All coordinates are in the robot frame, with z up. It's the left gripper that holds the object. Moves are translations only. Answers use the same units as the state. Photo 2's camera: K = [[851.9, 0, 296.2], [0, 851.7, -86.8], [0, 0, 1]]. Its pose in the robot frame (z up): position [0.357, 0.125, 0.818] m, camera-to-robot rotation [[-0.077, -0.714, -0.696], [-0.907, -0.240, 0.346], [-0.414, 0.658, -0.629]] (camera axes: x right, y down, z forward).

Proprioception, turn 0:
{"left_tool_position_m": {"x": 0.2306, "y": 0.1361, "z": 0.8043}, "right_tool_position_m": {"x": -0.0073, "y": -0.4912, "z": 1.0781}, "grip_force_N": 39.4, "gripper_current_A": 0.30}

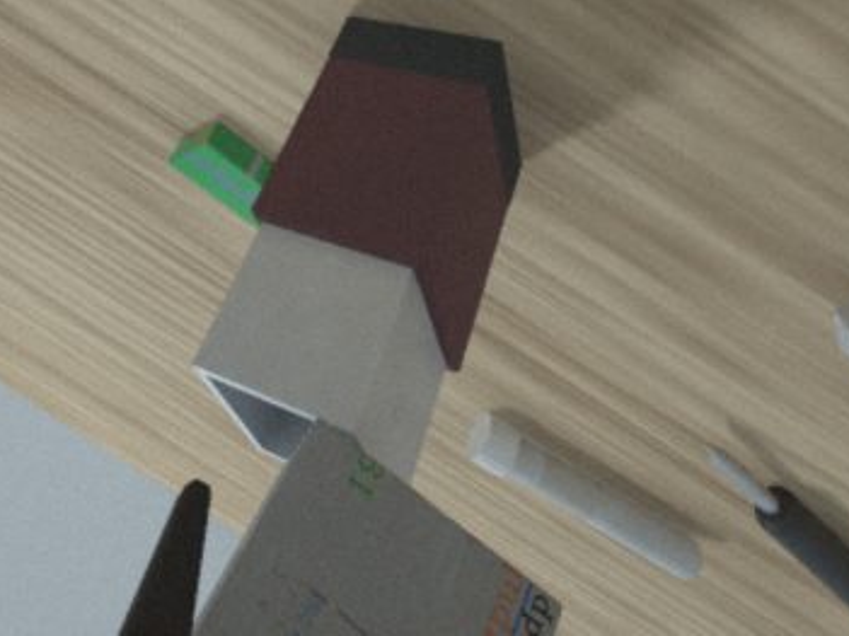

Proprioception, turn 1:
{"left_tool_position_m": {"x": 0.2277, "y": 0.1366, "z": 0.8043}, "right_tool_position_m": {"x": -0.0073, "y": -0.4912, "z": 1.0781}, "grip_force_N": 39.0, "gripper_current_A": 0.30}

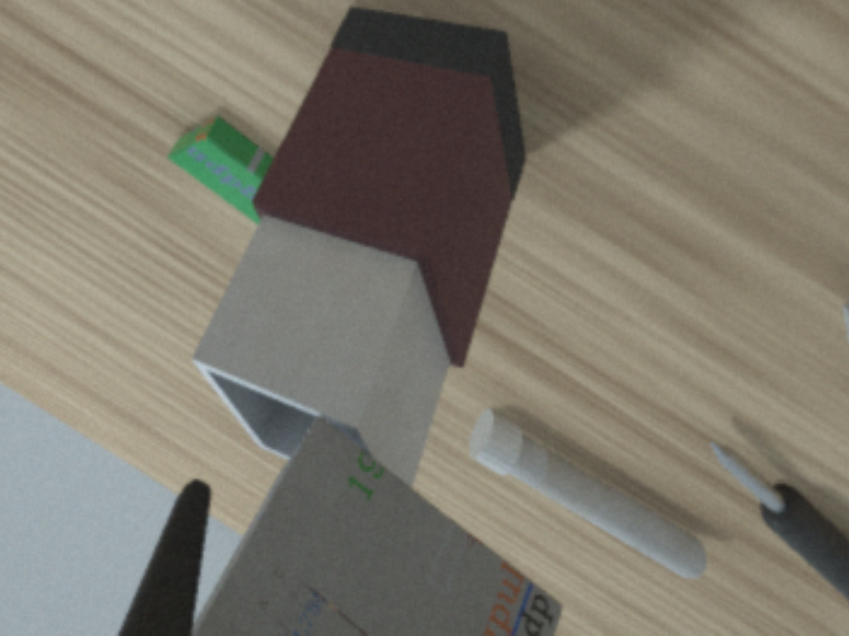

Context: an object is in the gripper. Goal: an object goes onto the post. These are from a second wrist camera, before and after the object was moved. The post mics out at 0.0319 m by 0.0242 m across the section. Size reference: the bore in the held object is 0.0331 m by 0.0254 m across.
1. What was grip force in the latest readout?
39.0 N
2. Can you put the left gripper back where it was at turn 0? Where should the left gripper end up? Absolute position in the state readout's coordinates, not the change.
{"x": 0.2306, "y": 0.1361, "z": 0.8043}
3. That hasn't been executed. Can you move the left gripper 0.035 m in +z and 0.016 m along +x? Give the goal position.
{"x": 0.2437, "y": 0.1366, "z": 0.8393}
